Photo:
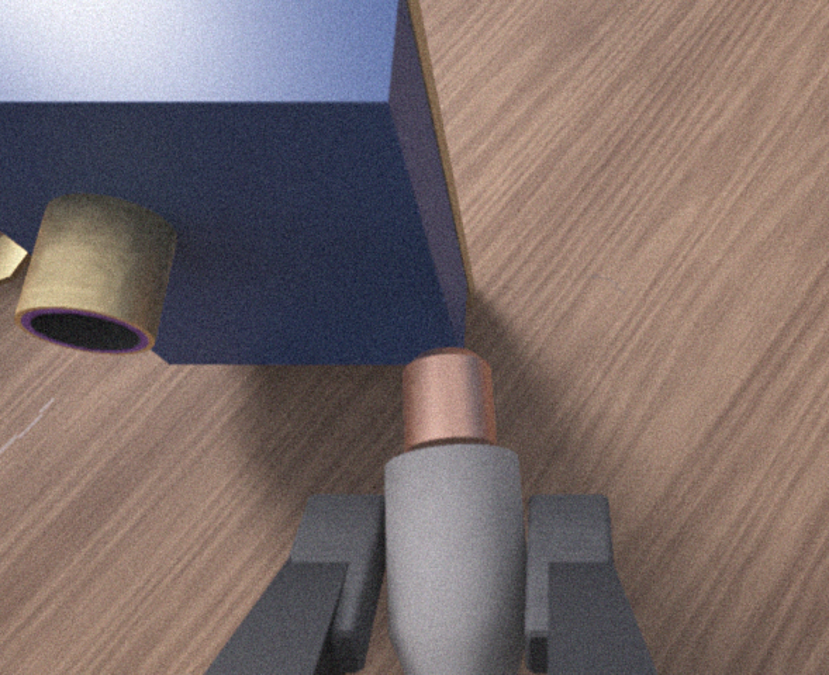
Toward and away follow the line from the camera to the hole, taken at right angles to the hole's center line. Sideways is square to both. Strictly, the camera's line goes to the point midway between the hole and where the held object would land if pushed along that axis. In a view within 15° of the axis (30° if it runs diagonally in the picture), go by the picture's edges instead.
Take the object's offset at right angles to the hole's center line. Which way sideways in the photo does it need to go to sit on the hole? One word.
left
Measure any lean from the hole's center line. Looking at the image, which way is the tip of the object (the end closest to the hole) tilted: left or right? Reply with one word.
left
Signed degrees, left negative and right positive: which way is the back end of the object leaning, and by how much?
+5°
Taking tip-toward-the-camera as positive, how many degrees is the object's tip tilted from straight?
-3 degrees
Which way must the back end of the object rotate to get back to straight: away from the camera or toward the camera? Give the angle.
Away from the camera, 3°
